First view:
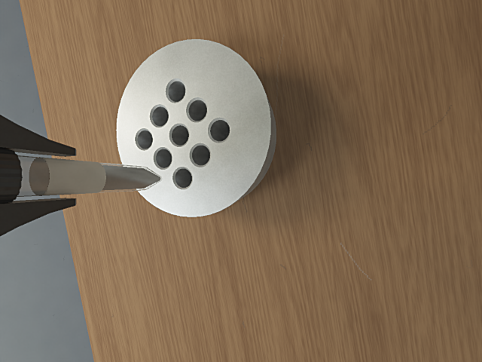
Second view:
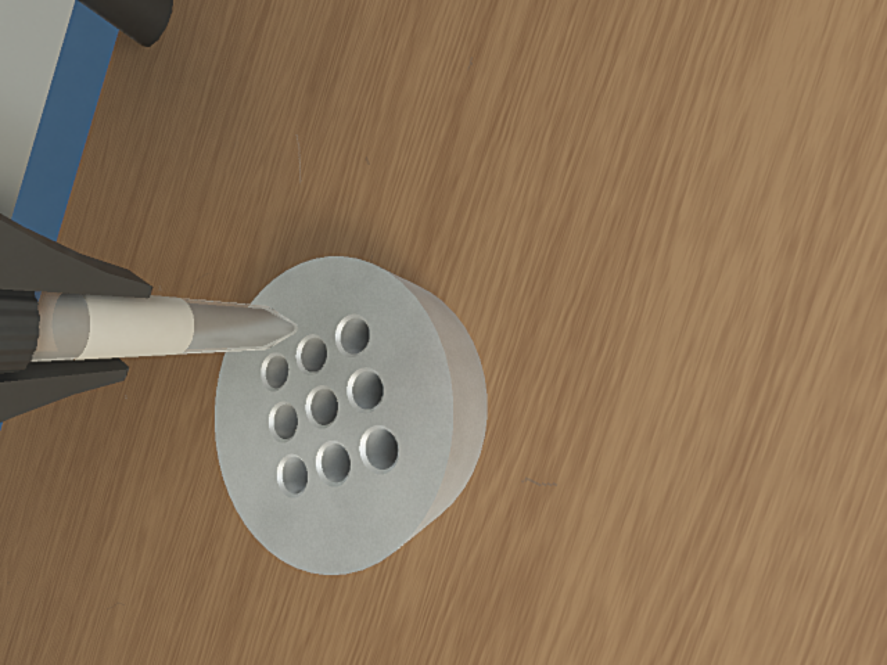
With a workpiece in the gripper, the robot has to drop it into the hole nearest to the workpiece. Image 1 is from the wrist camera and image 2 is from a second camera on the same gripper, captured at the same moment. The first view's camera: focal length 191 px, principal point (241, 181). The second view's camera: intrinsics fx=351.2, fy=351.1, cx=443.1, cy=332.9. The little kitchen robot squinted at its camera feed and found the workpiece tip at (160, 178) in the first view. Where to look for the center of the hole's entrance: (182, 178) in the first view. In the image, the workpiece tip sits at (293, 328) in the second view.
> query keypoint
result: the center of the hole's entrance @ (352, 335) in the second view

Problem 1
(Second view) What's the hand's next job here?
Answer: Tilt the workpiece's back end 6° toward the top of the picture and 4° to the far side, pivoting on its tip. Shift the workpiece 0.6 mm toward the top of the picture and 1.8 mm to the near side. Then push it straight in.
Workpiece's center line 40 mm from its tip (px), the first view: (52, 176)
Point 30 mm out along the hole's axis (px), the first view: (143, 182)
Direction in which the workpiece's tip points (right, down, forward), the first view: [0.37, 0.00, 0.93]
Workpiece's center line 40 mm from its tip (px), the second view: (96, 324)
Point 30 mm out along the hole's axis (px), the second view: (269, 321)
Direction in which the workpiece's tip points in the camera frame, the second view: [0.37, 0.00, 0.93]
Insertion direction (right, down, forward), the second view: [0.42, 0.11, 0.90]
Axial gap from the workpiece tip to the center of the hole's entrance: 21.1 mm
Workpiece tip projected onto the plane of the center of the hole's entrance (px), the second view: (347, 336)
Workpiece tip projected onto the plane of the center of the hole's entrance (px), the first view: (184, 176)
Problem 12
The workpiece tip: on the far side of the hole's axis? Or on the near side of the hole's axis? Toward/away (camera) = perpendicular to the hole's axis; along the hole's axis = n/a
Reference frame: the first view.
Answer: Near side
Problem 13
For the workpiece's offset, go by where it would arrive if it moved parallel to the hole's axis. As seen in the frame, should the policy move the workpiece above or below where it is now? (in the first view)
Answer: Below
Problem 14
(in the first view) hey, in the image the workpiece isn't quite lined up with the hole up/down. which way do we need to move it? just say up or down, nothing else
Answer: down
